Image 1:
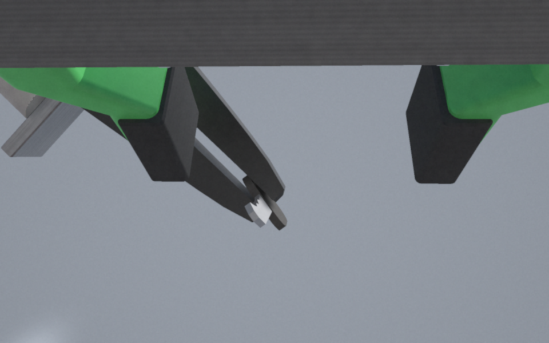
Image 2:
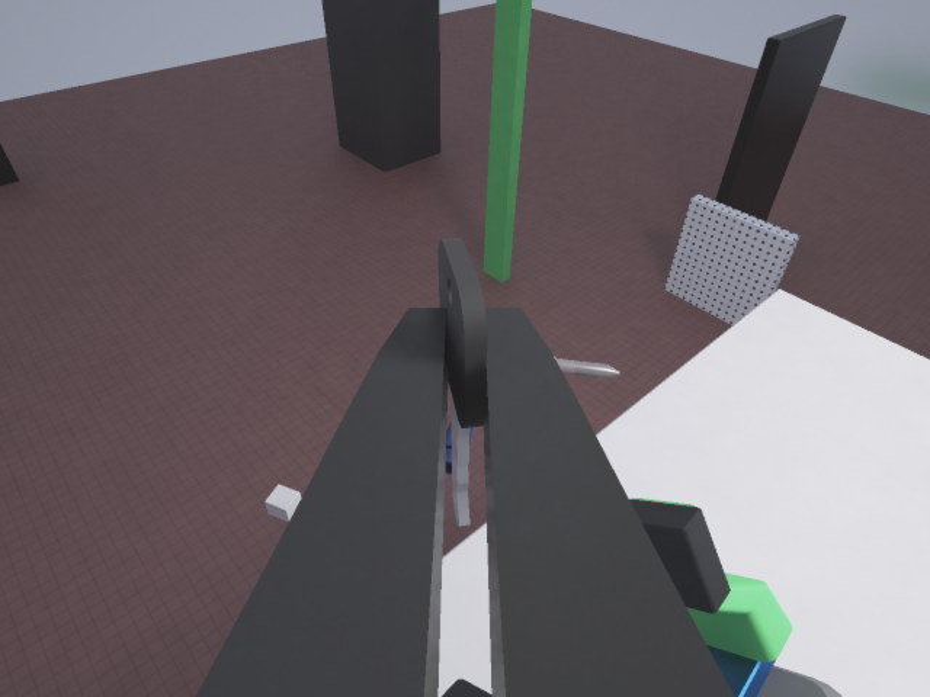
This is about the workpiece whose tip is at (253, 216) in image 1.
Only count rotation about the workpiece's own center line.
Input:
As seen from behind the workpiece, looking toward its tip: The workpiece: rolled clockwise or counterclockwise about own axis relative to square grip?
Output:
counterclockwise

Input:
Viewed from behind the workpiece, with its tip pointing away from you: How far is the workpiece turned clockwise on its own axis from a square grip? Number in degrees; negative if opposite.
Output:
-10

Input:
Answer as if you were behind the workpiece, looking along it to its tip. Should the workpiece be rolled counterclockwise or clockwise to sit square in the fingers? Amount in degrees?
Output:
clockwise, 10°

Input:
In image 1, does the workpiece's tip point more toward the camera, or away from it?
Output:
toward

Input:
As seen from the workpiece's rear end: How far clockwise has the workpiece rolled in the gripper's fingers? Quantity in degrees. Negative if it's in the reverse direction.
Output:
-10
